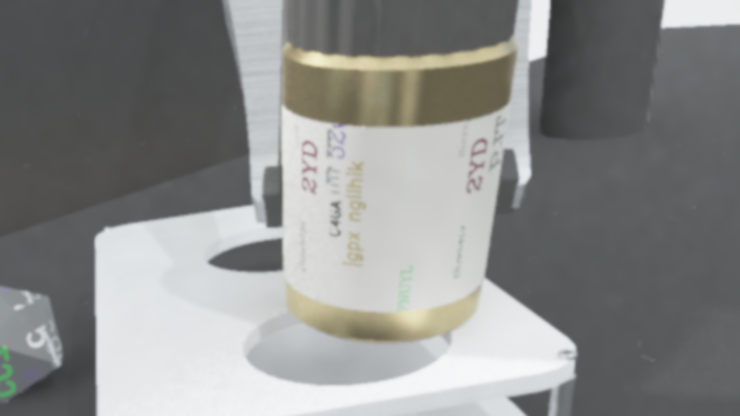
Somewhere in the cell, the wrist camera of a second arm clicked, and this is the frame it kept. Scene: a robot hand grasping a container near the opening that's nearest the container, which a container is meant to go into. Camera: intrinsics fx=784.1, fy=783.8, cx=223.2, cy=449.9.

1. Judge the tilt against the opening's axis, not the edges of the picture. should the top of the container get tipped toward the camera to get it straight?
no
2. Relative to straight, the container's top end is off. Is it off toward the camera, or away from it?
toward
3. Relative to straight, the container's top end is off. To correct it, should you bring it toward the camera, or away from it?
away
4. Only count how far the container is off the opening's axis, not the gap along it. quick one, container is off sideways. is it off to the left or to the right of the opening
to the right
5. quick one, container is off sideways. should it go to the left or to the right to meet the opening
to the left
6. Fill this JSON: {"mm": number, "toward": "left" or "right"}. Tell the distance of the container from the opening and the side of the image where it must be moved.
{"mm": 9.9, "toward": "left"}
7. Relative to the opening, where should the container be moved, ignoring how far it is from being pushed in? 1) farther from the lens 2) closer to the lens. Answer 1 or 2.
2
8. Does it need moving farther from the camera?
No.
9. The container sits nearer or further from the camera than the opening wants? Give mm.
Further, 19.6 mm.
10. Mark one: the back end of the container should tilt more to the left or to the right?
left
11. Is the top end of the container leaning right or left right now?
Right
